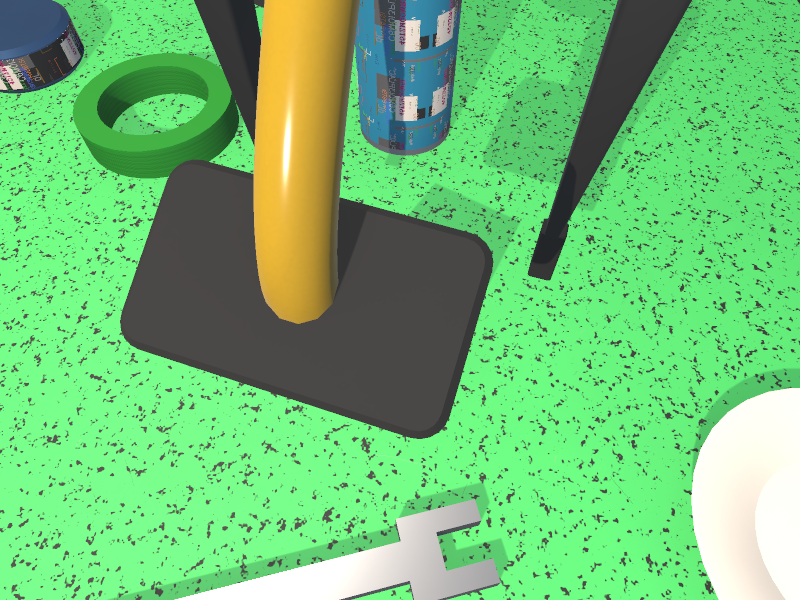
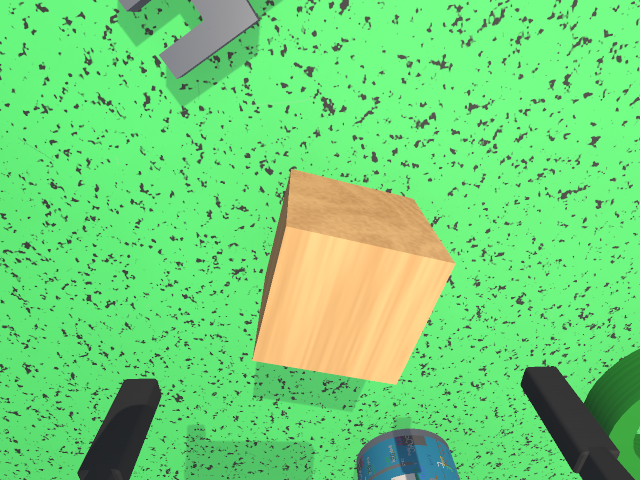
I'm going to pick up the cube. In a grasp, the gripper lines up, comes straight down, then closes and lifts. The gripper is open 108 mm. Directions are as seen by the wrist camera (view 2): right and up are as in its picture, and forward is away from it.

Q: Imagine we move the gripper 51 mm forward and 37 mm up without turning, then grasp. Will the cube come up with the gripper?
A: Yes

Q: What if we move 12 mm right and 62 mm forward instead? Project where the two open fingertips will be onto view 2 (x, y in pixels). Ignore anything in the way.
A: (241, 336) and (478, 329)

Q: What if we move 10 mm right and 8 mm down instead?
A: (192, 415) and (553, 403)

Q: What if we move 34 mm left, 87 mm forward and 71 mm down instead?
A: (162, 464) and (372, 456)
